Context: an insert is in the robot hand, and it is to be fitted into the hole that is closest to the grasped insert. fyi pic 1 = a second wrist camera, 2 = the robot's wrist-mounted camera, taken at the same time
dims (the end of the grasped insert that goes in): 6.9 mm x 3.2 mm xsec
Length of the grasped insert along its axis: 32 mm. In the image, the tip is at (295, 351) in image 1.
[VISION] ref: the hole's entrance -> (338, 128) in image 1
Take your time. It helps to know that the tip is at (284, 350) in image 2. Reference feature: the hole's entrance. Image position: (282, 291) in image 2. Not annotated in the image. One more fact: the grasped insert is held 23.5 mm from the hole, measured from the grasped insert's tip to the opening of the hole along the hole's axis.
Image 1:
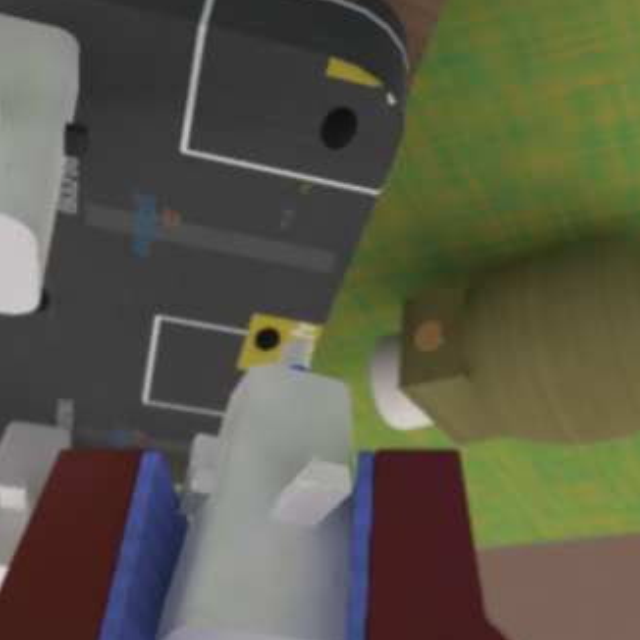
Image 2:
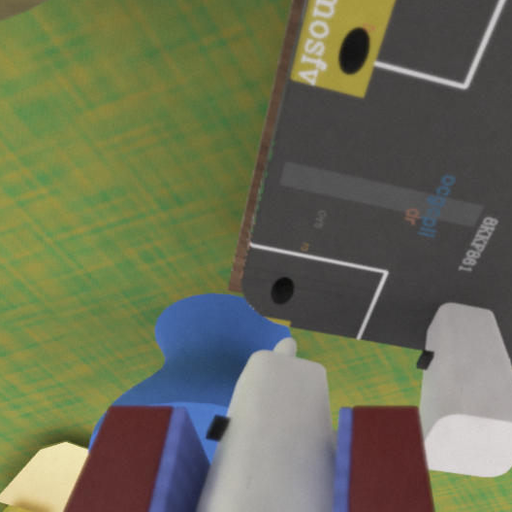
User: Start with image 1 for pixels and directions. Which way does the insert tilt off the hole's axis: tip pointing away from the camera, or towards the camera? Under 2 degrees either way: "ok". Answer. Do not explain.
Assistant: ok
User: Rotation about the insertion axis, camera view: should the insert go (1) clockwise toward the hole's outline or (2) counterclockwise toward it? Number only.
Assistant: 2
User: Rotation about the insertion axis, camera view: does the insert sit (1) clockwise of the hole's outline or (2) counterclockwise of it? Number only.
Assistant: 1
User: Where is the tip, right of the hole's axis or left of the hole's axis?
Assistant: left
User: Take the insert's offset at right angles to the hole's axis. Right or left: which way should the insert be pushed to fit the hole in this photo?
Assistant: It should be pushed to the right.
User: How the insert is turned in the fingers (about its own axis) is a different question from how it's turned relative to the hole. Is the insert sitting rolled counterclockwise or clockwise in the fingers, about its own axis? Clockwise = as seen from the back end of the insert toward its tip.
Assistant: clockwise
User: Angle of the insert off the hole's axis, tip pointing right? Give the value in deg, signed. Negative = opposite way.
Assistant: 0
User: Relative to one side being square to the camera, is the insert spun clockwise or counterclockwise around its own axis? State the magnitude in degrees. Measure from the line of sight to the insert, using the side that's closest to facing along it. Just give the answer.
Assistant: clockwise, 15 degrees
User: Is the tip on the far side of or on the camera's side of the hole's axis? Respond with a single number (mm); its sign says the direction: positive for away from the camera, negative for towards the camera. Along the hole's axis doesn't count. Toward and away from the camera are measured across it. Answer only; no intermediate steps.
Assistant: 12.6
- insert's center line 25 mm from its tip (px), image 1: (264, 576)
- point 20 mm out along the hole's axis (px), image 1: (321, 266)
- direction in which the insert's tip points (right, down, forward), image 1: [0.03, -0.79, 0.61]
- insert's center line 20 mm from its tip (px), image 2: (270, 470)
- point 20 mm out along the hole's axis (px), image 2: (271, 379)
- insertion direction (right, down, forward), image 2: [-0.03, -0.67, 0.74]
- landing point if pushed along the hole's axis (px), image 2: (296, 243)
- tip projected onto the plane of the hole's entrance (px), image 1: (317, 192)
